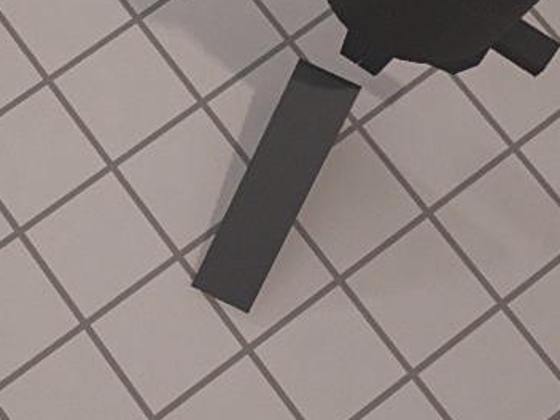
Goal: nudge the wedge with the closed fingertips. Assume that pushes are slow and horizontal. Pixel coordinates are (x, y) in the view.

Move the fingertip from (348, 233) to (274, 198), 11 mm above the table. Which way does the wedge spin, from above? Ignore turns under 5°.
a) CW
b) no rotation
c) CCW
a
